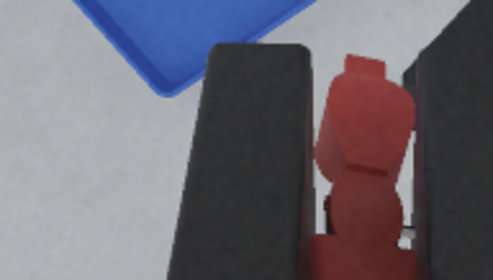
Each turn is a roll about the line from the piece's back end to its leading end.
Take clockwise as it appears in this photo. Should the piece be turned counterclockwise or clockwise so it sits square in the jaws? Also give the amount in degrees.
12° counterclockwise
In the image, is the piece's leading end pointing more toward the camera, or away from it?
Away
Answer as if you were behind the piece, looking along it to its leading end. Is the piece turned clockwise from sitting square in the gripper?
Yes
